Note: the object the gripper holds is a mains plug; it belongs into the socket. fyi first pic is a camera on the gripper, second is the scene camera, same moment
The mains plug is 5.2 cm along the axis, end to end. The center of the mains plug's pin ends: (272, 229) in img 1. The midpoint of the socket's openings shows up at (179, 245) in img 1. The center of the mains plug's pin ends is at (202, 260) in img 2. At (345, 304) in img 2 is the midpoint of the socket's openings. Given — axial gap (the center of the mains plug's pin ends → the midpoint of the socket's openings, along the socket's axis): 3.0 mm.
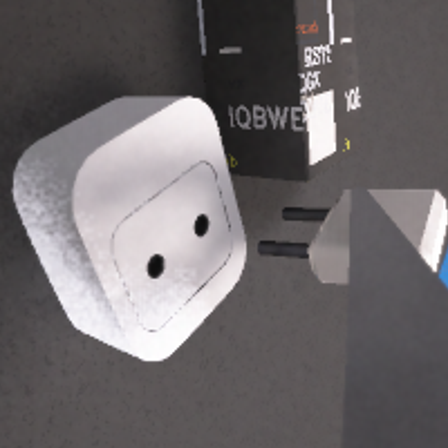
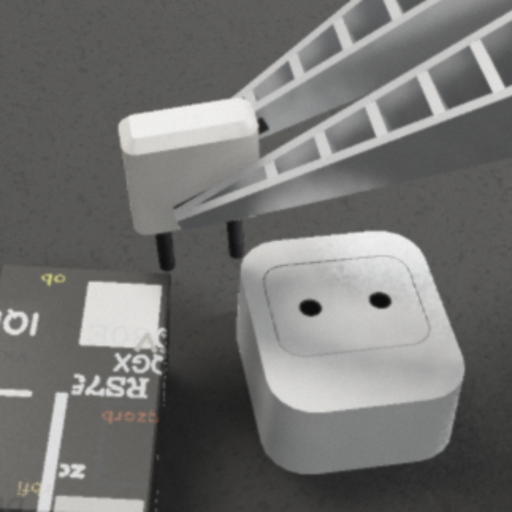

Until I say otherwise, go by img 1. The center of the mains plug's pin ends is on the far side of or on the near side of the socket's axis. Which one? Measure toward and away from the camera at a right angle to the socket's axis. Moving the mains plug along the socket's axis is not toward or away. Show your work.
Img 1: tip at (272, 229), socket at (179, 245)
Img 2: tip at (202, 260), socket at (345, 304)
Let g be the gap along the axis, d the offset away from img 1's camera, and s the offset downward in img 1
s ≈ -9.2 mm
In img 1 it looks 27.0 mm out along the axis: 0.76 g + 0.65 d + 0.03 s = 27.0
In img 2 it looks -39.4 mm across the axis (right is positive): -0.93 d + 0.36 s = -39.4
Solving: g = 2.7 mm, d = 38.8 mm
Answer: Far side
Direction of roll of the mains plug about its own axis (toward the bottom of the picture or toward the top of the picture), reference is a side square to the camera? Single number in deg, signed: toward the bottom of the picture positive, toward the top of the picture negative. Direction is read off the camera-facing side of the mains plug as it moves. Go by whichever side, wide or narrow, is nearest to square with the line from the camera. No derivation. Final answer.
36
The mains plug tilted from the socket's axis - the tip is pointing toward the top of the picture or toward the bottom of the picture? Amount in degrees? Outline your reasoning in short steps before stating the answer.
Tip at (272, 229)
50 mm back along its center line: (433, 237)
If it were straight, that would be at (429, 251)
The difference has a component of 15.5 px toward the top of the picture
At about 3.6 px/mm, that's 15.5 / 3.6 = 4.3 mm
Its tail end leans asin(4.3 / 50) = 5° that way, so its tip points toward the bottom of the picture
Answer: 5° down
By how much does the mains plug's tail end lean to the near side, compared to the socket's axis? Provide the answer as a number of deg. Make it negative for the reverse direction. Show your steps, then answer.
If it were straight, the mains plug would be seen about 59° from end-on
It's seen about 64° from end-on
Its tail end leans 64 - 59 = 5° to the far side, so its tip points to the near side
Answer: -5
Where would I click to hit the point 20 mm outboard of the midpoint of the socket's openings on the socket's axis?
(244, 259)
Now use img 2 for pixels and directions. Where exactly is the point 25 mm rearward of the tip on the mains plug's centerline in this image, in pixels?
(195, 195)
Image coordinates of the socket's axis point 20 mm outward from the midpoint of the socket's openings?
(352, 250)
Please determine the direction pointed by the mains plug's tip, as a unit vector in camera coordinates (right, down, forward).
[0.06, 0.76, 0.65]
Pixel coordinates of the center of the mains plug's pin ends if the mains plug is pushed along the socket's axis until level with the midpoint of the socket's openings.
(202, 268)
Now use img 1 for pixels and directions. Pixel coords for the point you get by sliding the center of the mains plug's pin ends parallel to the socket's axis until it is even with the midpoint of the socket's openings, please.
(264, 228)
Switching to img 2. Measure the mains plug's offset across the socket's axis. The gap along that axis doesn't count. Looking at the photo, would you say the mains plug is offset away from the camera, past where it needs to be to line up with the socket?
Yes
